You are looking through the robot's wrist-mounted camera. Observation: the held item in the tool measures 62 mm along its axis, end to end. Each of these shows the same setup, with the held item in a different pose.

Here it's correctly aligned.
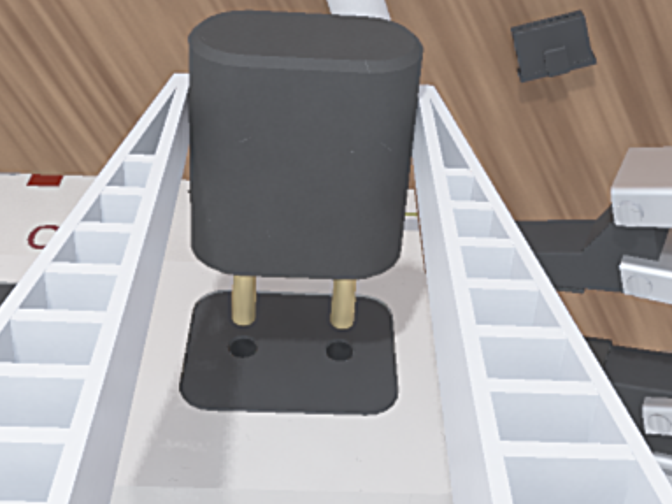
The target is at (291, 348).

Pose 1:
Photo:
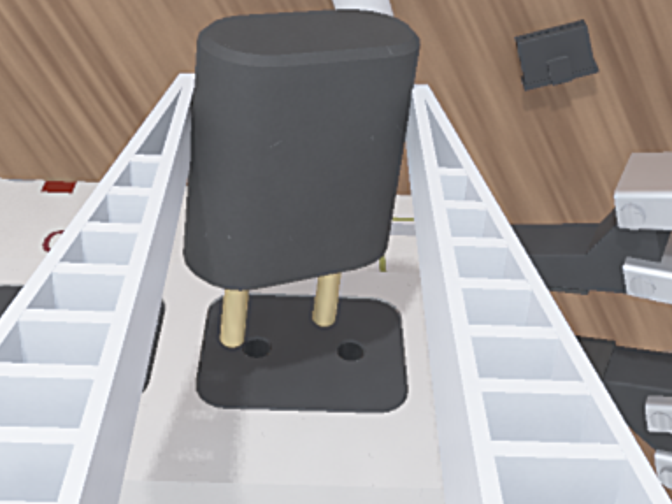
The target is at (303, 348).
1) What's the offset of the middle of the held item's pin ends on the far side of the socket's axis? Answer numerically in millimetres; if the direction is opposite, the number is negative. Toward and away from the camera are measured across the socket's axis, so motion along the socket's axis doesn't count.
-7
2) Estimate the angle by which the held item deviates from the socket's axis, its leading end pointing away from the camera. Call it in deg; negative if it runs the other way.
-4
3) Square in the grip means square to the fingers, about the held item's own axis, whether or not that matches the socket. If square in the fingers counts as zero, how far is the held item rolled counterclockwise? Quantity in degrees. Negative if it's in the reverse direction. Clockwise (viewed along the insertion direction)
26
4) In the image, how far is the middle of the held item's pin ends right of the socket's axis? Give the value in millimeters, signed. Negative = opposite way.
-5
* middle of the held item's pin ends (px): (278, 330)

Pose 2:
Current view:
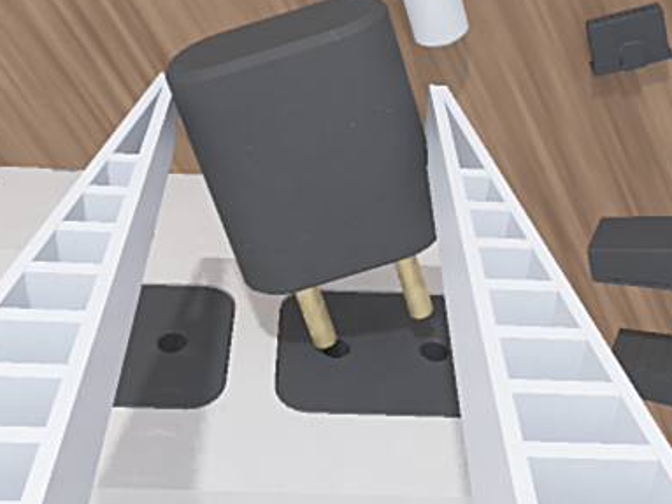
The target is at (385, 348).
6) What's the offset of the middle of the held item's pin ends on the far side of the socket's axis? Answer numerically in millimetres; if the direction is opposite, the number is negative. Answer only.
0
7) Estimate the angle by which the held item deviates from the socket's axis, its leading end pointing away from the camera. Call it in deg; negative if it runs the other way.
-4
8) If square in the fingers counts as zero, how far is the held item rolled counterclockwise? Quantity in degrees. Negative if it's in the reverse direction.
4
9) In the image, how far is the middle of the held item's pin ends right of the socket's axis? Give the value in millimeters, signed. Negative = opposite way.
-2
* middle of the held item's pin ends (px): (374, 327)

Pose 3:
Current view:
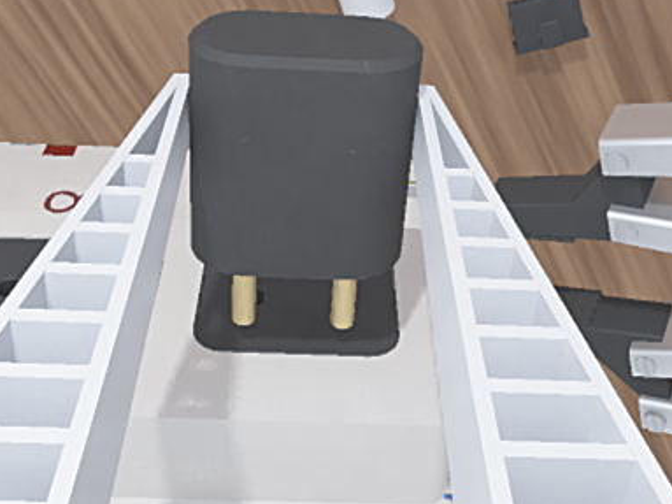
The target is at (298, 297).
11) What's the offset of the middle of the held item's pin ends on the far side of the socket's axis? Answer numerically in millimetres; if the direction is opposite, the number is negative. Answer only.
-13
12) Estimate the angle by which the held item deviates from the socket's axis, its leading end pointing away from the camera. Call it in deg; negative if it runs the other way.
0
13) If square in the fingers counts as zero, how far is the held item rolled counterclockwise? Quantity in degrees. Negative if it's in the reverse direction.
0
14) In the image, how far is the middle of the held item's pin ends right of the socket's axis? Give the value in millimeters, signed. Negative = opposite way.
-1
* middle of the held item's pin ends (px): (292, 321)

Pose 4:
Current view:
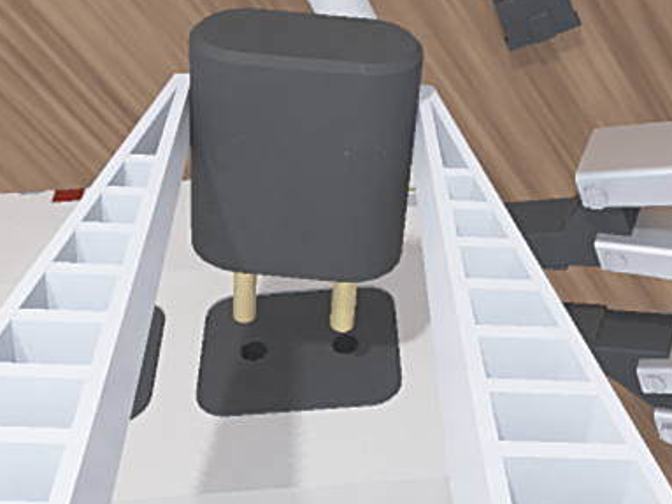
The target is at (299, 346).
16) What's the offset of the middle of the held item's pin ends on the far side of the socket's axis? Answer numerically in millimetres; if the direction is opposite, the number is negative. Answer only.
-7
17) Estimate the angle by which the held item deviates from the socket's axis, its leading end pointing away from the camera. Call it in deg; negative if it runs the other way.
-3
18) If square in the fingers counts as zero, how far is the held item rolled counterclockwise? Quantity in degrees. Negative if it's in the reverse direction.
-5
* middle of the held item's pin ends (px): (293, 321)

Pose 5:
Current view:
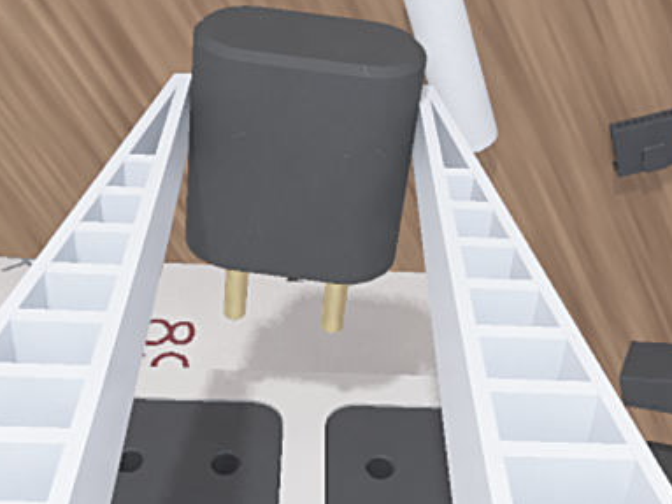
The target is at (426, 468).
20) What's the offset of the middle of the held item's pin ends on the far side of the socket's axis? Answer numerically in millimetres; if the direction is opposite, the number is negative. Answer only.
5
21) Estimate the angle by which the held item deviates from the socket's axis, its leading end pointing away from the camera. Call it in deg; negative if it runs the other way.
0
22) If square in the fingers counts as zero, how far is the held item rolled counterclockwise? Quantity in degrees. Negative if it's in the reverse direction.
-5
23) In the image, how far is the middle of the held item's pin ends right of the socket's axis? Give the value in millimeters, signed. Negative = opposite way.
-31
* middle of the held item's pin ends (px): (282, 320)
